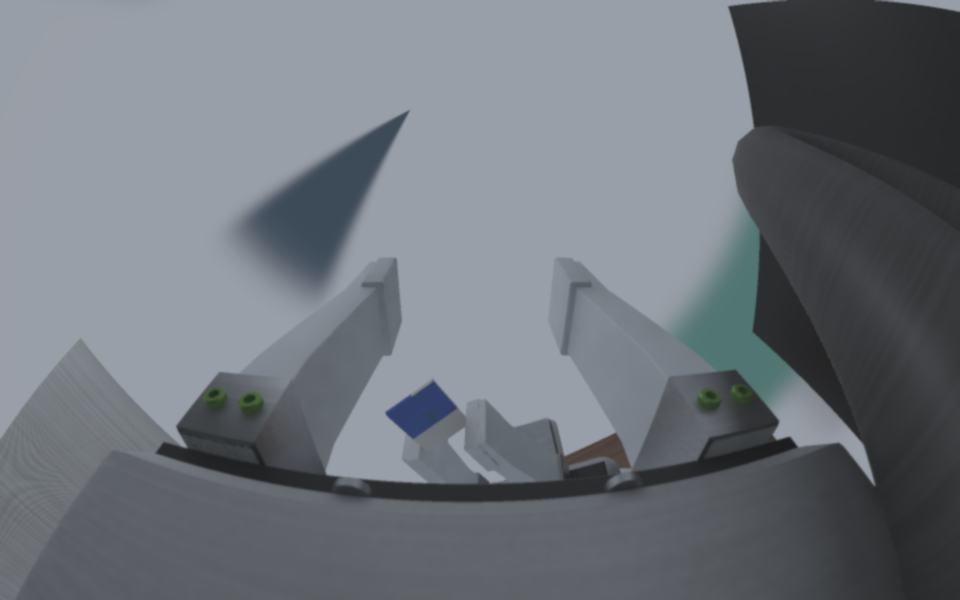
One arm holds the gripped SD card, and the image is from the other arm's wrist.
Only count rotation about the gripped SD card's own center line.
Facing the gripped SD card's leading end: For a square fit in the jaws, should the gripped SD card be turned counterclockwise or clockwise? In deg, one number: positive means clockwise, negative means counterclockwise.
27

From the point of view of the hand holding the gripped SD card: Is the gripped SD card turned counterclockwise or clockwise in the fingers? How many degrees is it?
27° clockwise

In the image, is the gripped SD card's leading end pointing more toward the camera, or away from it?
toward

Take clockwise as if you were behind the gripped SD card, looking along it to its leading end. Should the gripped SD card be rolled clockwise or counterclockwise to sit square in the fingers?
counterclockwise
